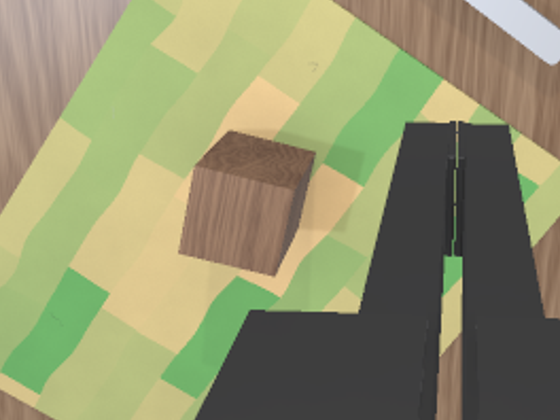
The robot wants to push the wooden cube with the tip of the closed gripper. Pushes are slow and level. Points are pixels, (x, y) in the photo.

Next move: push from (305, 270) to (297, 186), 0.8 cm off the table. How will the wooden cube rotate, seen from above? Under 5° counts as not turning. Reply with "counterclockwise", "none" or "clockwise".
counterclockwise
